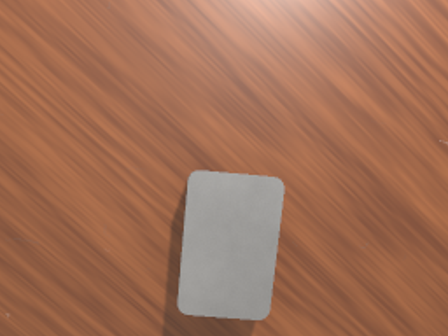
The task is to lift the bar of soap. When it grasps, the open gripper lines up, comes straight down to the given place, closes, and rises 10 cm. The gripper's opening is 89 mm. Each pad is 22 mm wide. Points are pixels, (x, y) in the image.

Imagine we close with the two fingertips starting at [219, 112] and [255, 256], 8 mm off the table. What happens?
A finger hits the bar of soap on the way in.
